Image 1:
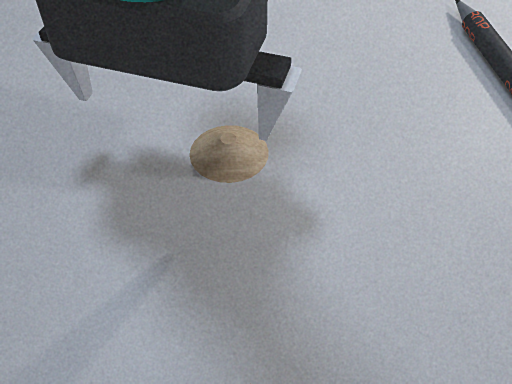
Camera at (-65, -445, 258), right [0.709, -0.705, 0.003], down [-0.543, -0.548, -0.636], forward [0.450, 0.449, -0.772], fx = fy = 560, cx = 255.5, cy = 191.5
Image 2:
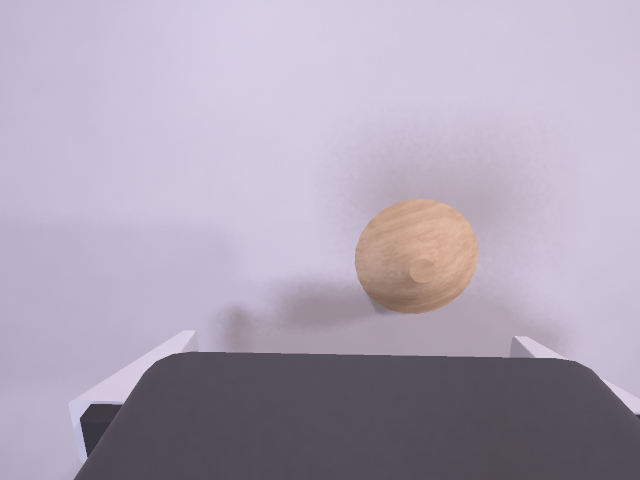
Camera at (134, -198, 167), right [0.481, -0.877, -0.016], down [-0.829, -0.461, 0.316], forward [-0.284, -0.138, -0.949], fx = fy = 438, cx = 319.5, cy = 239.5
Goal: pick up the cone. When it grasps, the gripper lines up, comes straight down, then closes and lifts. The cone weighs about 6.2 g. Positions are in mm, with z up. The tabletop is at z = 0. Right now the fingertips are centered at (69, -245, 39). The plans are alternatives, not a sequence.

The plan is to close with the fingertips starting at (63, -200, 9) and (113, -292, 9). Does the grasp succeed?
No

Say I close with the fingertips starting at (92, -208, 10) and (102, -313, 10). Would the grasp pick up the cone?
No.
